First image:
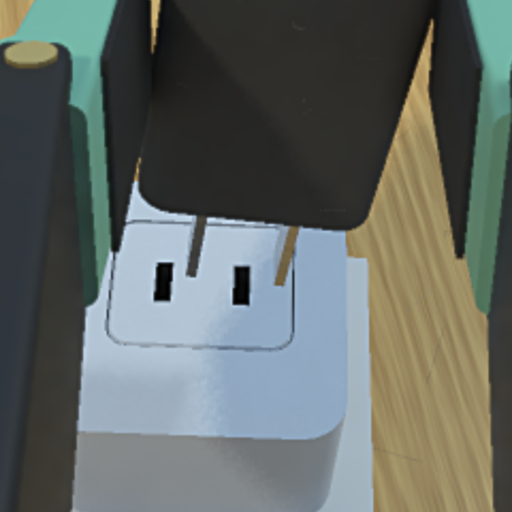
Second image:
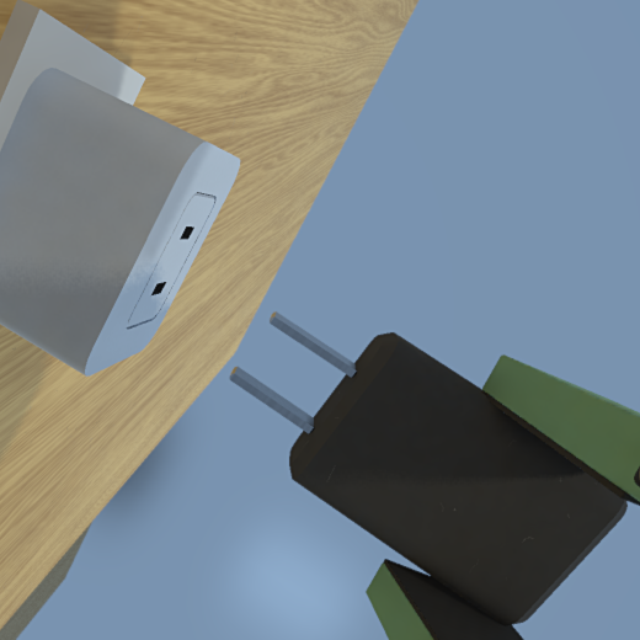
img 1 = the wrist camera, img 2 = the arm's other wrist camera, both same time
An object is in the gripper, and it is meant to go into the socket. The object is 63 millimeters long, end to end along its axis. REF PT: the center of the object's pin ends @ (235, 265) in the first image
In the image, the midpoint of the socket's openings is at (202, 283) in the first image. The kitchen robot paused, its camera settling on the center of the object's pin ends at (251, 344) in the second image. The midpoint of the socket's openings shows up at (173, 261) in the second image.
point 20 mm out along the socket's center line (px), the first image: (203, 213)
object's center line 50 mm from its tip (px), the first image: (293, 6)
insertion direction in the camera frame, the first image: [-0.06, 0.60, 0.80]
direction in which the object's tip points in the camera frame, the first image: [-0.17, 0.66, 0.73]
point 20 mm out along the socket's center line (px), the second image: (261, 308)
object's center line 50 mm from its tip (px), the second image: (494, 507)
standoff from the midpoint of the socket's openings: 0.0225 m
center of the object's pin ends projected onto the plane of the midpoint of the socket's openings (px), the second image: (147, 286)
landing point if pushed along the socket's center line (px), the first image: (231, 342)
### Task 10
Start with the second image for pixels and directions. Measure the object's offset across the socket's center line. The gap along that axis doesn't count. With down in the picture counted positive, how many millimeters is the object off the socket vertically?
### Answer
6.8 mm
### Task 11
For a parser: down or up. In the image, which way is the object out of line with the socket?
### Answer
down
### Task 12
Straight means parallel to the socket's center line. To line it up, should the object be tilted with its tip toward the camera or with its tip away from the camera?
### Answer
Tilt it 7° with its tip away from the camera.
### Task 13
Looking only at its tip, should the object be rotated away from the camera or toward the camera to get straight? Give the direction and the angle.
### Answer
Away from the camera, 7°
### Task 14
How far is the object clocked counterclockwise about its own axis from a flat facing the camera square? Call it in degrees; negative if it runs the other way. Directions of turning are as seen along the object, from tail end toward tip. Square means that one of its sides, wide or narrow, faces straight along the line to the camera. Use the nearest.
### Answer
+11
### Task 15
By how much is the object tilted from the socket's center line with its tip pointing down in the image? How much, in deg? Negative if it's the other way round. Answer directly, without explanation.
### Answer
-5
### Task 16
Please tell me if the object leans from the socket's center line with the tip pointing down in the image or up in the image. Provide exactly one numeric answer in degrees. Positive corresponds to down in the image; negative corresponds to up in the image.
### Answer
-5
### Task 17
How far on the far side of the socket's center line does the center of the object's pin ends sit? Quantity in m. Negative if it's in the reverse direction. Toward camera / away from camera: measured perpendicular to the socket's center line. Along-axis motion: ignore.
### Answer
-0.0098
